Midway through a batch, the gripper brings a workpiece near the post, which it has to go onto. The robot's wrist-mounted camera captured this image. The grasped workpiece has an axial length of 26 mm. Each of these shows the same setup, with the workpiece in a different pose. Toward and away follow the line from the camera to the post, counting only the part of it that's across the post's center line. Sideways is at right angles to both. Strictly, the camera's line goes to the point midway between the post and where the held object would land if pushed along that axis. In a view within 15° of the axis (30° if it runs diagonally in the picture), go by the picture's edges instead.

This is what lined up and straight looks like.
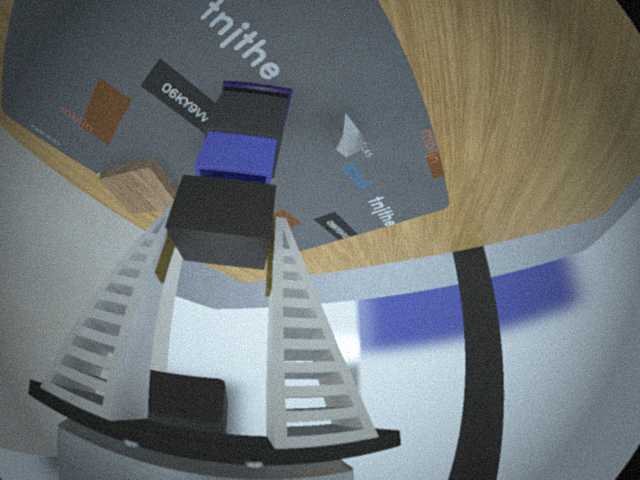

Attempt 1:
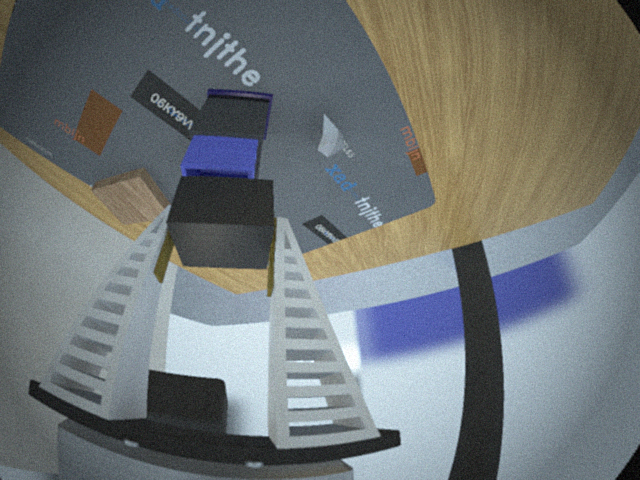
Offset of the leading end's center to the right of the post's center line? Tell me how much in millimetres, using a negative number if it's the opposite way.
6.5

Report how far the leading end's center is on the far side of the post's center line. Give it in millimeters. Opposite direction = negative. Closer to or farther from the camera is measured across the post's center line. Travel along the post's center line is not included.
-3.5

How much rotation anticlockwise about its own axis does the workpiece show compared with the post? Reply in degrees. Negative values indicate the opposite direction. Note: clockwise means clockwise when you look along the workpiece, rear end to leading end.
0.0

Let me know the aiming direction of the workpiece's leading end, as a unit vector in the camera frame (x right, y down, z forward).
[-0.11, -0.82, 0.56]

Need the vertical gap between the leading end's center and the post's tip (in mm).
11.3

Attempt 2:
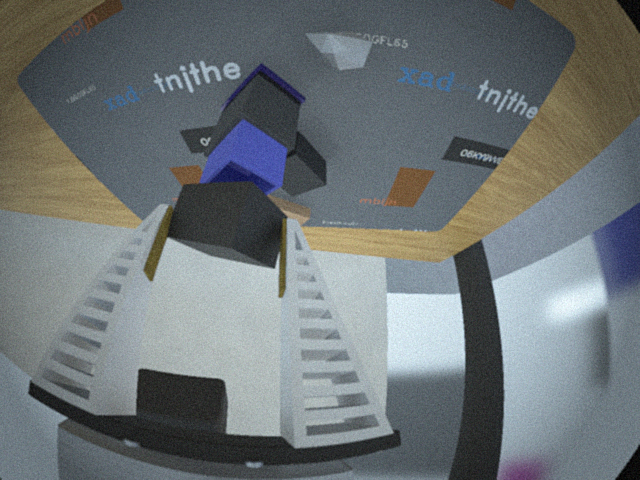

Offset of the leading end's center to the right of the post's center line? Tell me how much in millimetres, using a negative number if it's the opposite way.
0.9

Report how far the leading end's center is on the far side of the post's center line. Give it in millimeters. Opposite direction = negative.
-1.9

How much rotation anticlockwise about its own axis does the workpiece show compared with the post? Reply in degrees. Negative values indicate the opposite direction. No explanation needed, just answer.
-25.5

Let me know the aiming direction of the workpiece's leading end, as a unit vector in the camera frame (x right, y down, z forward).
[0.21, -0.94, 0.25]

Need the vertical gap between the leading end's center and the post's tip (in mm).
7.7

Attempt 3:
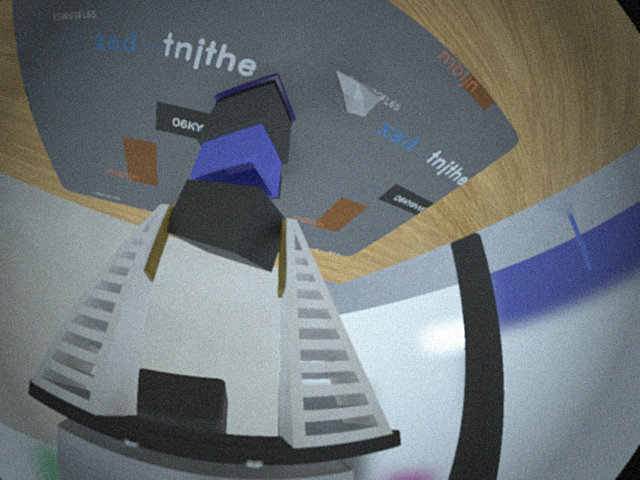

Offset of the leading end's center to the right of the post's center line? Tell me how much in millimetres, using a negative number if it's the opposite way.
3.4

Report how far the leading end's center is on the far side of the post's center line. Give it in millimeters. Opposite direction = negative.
-1.9

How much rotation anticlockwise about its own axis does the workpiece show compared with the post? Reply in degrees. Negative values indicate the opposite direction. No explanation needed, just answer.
-2.7

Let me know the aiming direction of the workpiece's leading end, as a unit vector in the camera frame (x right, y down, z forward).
[0.29, -0.93, 0.25]

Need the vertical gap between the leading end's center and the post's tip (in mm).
8.9

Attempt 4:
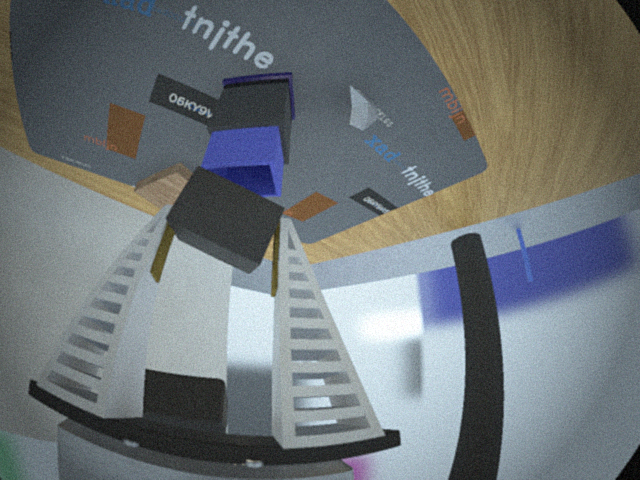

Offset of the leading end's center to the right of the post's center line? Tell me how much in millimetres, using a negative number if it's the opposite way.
-1.1

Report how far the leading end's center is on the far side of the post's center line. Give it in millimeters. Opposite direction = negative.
-2.7

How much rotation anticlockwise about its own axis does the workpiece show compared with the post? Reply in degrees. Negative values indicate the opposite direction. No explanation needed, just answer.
-22.9

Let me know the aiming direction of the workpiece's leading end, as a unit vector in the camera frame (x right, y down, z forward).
[0.33, -0.87, 0.36]

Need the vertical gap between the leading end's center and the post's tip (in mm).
13.2

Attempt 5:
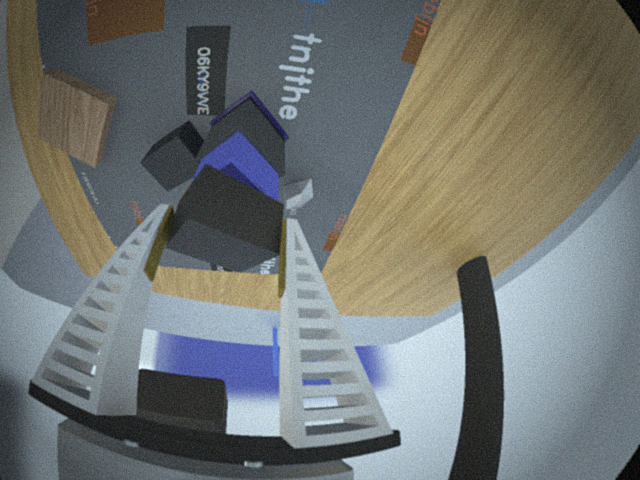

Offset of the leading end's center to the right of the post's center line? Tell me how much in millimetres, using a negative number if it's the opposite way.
-2.0

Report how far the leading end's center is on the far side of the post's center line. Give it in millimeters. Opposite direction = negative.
-1.4

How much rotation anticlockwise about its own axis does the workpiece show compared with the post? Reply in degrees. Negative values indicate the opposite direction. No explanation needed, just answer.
14.9

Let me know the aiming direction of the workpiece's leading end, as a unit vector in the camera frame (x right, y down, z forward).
[0.00, -0.89, 0.46]

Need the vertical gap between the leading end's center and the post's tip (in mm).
6.2

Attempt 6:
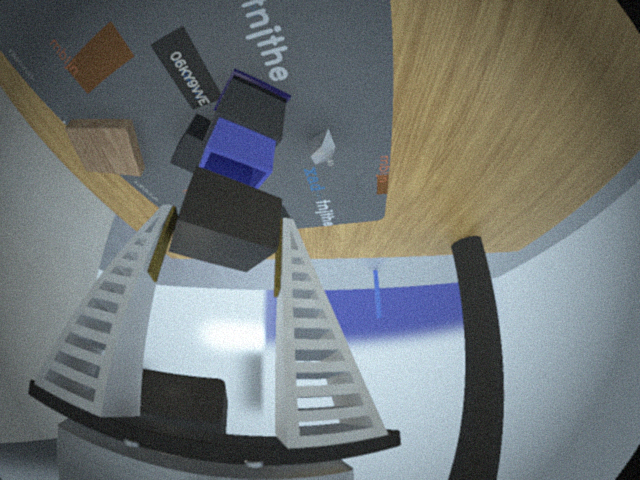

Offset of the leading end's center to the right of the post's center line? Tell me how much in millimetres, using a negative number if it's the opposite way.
1.0

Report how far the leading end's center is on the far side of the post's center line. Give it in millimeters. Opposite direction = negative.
-6.9

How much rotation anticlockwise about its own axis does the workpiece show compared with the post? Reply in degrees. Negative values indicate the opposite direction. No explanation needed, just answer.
-0.6

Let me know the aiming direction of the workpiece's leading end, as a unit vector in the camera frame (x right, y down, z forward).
[0.00, -0.89, 0.46]

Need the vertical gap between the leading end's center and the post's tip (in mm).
20.9

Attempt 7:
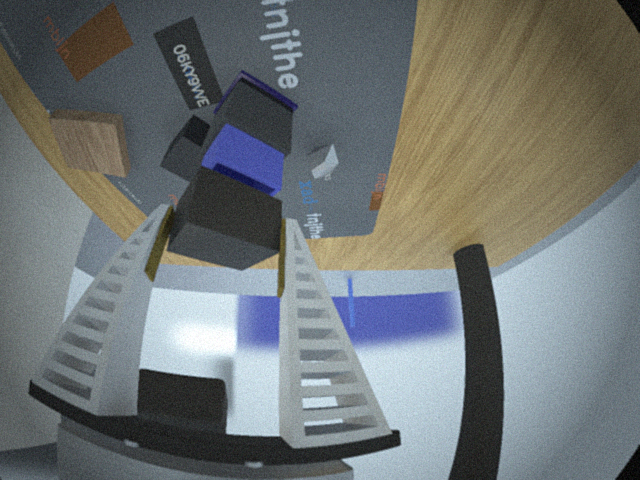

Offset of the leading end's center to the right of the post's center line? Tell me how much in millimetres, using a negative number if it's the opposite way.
-2.9

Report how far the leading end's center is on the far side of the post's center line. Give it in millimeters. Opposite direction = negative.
-0.2

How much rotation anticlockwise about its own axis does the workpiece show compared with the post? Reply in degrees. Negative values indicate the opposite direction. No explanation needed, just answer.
-1.5

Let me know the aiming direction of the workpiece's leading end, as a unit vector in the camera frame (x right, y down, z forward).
[-0.03, -0.90, 0.43]

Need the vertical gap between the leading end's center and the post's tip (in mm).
7.6
